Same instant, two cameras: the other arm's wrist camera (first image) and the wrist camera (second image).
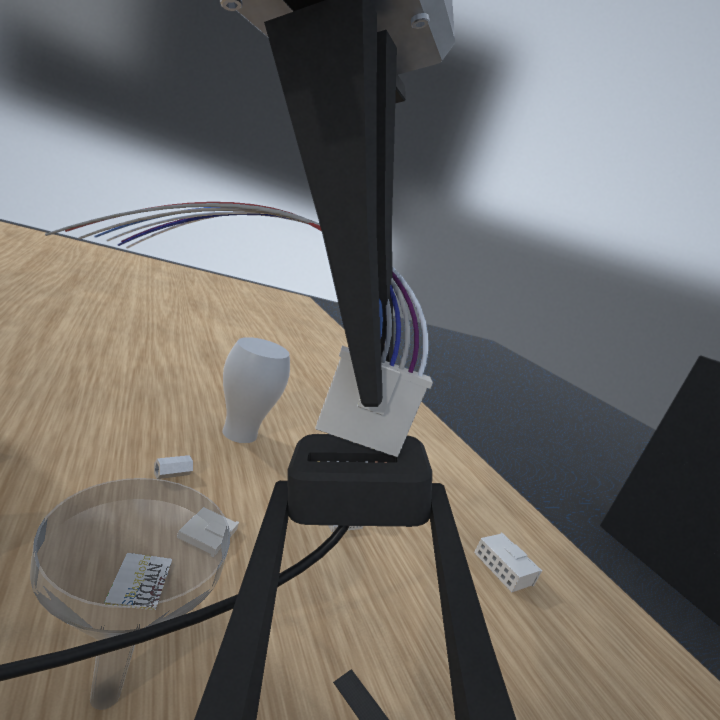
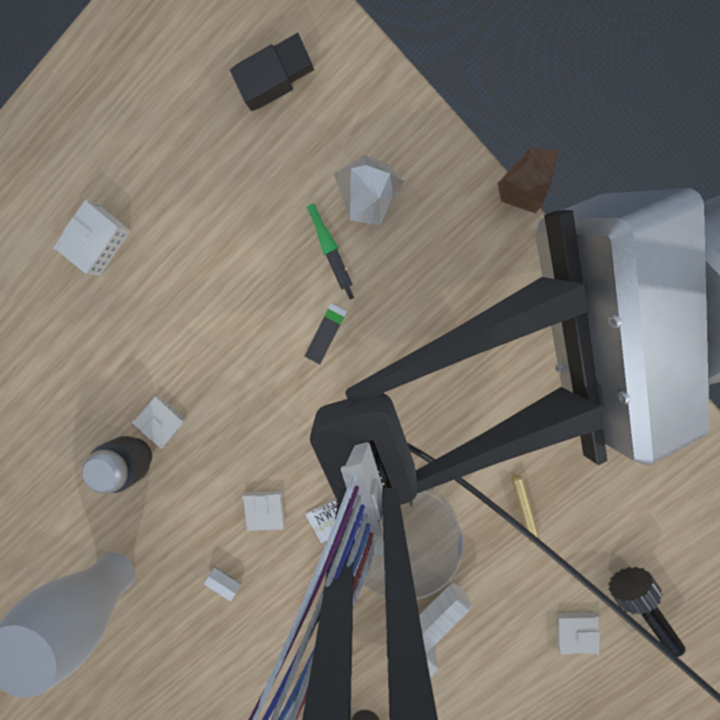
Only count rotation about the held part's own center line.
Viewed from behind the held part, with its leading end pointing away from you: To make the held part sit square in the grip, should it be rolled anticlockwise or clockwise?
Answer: Clockwise
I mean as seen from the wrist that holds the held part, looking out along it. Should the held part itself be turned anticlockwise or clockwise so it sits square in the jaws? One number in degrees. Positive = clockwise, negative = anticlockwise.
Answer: 16.6
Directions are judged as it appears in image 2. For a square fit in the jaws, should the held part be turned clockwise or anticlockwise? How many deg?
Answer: 16.6° clockwise
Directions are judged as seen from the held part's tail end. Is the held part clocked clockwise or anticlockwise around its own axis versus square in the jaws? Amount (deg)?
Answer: 16.6° anticlockwise
